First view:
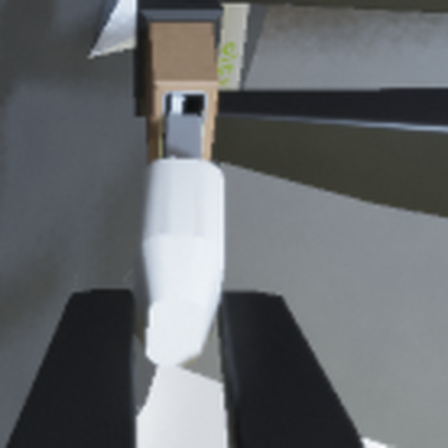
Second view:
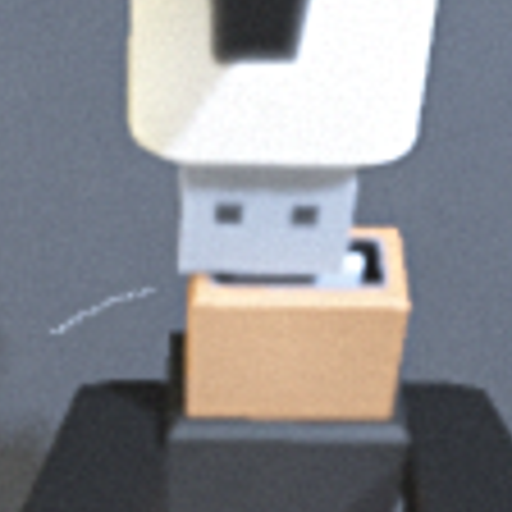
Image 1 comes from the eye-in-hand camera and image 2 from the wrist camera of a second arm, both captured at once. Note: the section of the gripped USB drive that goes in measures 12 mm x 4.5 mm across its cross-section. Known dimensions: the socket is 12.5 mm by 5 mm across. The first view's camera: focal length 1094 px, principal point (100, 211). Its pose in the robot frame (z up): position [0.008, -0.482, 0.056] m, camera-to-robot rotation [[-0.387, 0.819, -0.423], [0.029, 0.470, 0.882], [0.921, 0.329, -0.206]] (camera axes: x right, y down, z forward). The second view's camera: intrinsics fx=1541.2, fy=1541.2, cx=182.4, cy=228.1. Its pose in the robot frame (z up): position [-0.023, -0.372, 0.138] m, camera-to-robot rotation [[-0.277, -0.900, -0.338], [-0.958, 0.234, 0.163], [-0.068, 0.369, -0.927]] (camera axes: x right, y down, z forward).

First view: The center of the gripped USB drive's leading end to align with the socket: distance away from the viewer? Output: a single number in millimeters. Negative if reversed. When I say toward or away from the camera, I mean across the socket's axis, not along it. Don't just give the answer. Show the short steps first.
The first view: tip at (181, 149), socket at (182, 130)
The second view: tip at (261, 255), socket at (297, 261)
Let g be the gap along the axis, d the offset away from the first view's camera, and s the offset to the right in the first view
s ≈ -0.3 mm
In the first view it looks 2.4 mm out along the axis: 0.65 g + 0.76 d = 2.4
In the second view it looks 0.2 mm out along the axis: 0.71 g - 0.18 d - 0.68 s = 0.2
Solving: g = 0.7 mm, d = 2.6 mm
Answer: -2.6
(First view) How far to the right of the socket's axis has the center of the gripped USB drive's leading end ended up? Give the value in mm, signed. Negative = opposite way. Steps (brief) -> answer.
Tip at (181, 149), socket at (182, 130)
Gap along the axis ≈ 0.6 mm
Pushed straight in, it lands at (180, 146)
Its miss has a component of 2.7 px to the left
Scale that way ≈ 7.65 px/mm
Offset = 2.7 / 7.65 = 0.4 mm
Answer: -0.4
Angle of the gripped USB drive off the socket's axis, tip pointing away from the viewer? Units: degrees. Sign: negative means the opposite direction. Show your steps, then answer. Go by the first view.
If it were straight, the gripped USB drive would be seen about 41° from end-on
It's seen about 41° from end-on
Its tail end leans 41 - 41 = 0°
Answer: 0
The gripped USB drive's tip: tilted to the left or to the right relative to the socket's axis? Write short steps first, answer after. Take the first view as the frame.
Tip at (181, 149)
30 mm back along its center line: (175, 325)
If it were straight, that would be at (194, 326)
The difference has a component of 19.1 px to the left
At about 8.94 px/mm, that's 19.1 / 8.94 = 2.1 mm
Its tail end leans asin(2.1 / 30) = 4° that way, so its tip points to the right
Answer: right
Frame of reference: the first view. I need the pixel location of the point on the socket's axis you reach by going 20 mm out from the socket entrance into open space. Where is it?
(191, 241)
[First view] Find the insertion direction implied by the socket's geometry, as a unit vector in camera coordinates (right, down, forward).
[0.00, -0.70, 0.71]
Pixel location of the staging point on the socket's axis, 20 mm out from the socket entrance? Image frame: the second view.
(319, 43)
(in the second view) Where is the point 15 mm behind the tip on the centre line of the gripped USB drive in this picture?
(273, 86)
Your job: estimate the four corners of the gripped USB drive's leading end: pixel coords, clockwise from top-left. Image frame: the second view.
(179, 234), (340, 237), (345, 277), (179, 274)
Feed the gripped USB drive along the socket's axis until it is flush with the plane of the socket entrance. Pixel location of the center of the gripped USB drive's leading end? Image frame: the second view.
(260, 261)
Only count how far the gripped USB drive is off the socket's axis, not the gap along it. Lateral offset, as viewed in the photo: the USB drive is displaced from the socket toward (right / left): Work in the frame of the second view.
Left
